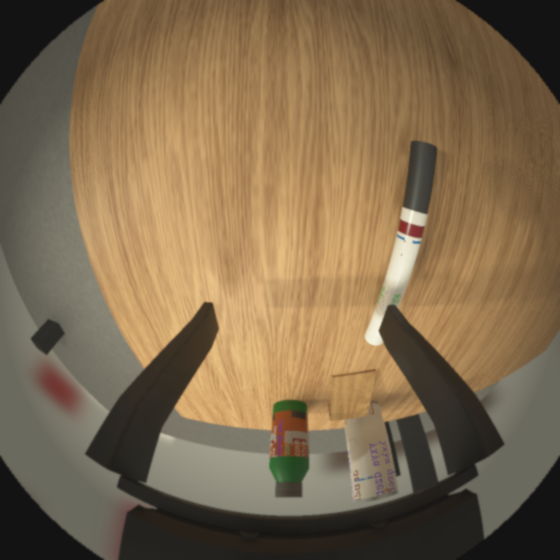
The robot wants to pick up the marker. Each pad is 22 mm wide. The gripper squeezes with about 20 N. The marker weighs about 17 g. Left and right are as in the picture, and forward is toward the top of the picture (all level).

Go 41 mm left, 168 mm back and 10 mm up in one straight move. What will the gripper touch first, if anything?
The bottle
